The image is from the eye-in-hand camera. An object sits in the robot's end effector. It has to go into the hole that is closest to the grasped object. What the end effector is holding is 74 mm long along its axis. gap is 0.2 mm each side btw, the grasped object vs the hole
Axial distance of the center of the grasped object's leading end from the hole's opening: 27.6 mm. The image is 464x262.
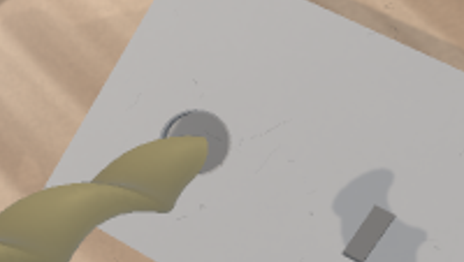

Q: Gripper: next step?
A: Tilt the object's back end 20.1 deg to the right and 13.1 deg toward the top of the picture, pivoting on its leading end. Move the object 3.1 mm to the left and 1.5 mm toward the top of the picture. Then slide it straight in.
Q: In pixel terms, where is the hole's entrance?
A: [194, 143]
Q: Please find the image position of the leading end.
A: [185, 163]
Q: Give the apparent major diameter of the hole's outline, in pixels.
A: 67
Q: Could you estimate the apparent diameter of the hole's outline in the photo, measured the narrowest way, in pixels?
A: 62
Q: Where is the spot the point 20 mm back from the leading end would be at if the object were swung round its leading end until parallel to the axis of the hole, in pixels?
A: [150, 171]
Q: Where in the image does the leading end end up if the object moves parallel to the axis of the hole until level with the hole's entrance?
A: [221, 155]
